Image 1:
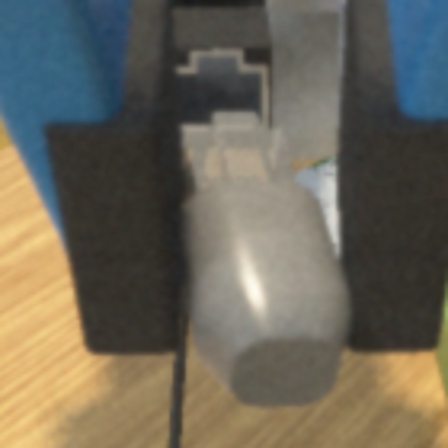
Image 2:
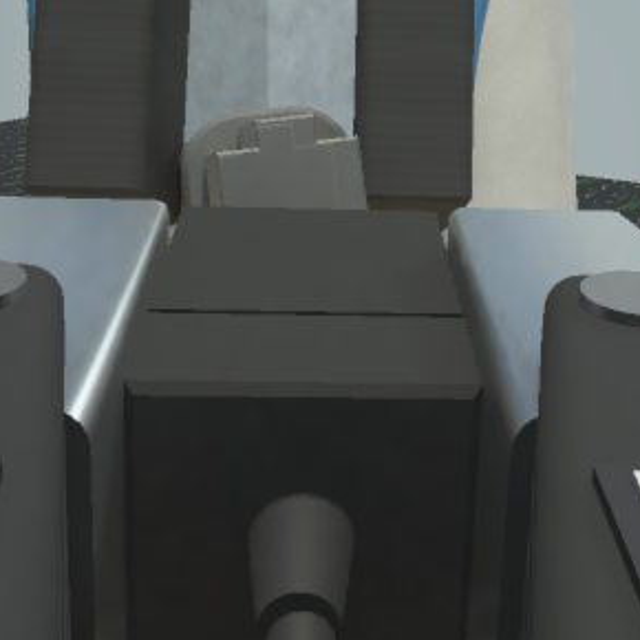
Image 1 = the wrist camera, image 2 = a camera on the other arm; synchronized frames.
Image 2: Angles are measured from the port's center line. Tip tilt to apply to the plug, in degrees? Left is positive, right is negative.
+7.5°

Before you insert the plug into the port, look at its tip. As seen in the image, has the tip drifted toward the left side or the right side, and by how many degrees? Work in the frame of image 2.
The right side, 7.5 degrees

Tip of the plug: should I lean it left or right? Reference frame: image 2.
Left.

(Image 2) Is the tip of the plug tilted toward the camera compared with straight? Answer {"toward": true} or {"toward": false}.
{"toward": true}

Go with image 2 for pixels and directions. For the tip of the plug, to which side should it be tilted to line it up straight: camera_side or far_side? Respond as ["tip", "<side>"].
["tip", "far_side"]

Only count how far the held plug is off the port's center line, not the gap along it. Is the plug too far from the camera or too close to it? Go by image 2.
Too close to the camera, by 1 mm.

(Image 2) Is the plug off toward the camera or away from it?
toward

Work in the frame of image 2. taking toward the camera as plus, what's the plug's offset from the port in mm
+1 mm

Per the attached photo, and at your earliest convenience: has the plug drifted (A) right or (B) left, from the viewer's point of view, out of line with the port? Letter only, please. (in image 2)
B

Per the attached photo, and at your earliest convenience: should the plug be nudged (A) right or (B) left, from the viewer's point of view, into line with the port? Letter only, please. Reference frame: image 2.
A
